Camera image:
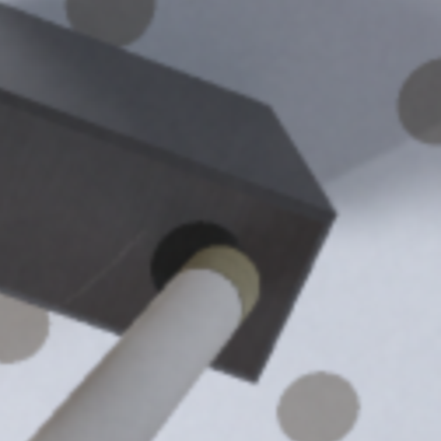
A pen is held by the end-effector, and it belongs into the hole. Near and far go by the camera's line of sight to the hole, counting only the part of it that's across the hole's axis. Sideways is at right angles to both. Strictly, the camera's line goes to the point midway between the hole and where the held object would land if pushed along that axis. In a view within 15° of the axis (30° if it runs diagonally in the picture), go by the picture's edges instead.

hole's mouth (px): [198, 266]
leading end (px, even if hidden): [223, 281]
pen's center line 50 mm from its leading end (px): [97, 434]
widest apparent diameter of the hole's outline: 96 px
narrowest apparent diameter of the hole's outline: 89 px
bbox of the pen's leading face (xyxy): [193, 252, 253, 309]
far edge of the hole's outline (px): [213, 308]
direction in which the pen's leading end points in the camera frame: [0.38, -0.38, 0.85]
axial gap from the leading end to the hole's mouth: 0.37 cm
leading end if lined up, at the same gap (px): [201, 276]
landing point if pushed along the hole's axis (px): [219, 271]
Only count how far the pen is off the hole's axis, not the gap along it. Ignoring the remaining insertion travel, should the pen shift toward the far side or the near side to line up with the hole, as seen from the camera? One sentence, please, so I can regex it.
It should shift toward the near side.
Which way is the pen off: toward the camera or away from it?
Away from the camera, 1.5 mm.
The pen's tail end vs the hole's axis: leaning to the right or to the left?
left
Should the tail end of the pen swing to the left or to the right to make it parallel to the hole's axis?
right
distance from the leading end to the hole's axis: 0.27 cm
